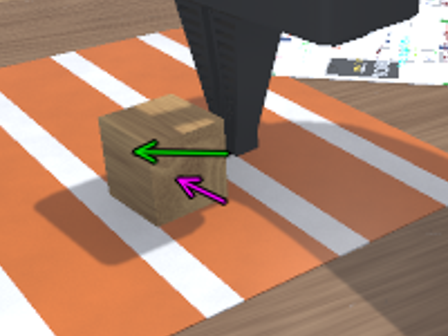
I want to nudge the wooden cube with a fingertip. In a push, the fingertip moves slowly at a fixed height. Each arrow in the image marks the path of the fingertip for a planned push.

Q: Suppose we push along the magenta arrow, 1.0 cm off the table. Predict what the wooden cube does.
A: It slides along with almost no turn.
